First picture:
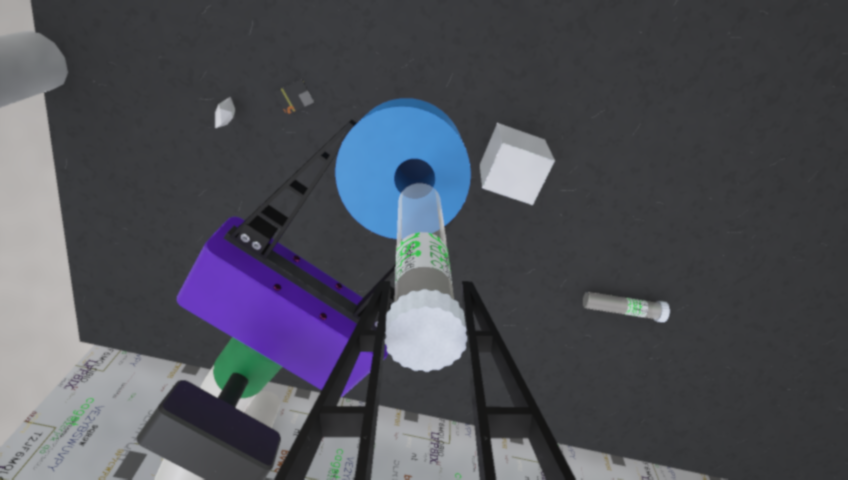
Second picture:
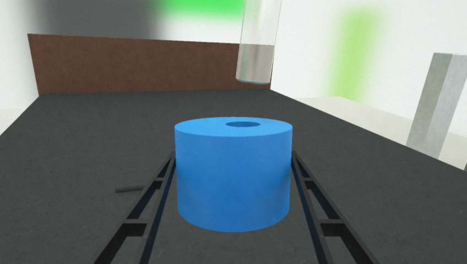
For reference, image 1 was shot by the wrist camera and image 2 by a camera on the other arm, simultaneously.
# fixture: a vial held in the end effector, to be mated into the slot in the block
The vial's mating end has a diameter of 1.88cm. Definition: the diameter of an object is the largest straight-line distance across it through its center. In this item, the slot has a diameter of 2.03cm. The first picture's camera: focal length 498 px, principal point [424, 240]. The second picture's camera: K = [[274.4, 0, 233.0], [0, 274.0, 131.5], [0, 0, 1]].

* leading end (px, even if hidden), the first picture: [419, 202]
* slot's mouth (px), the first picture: [414, 178]
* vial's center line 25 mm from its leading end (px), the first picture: [420, 228]
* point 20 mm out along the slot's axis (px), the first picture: [413, 189]
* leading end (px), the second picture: [252, 81]
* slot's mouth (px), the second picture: [242, 124]
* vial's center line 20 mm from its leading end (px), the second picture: [257, 44]
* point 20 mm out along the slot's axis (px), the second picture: [243, 89]
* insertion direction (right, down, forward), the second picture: [0.00, 0.98, 0.19]
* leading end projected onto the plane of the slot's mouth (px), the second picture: [251, 124]
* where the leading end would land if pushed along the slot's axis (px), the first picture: [420, 188]
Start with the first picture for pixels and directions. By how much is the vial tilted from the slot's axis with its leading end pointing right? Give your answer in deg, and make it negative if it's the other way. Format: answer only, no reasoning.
-1.9
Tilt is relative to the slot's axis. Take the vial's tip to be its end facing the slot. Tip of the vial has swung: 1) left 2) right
1
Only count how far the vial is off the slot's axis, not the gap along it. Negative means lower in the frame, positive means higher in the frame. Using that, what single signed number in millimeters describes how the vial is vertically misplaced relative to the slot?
-5 mm
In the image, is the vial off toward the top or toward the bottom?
Bottom
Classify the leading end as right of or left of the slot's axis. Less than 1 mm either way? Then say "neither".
right
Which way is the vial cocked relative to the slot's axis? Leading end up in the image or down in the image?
up
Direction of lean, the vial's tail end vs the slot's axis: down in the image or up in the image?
down
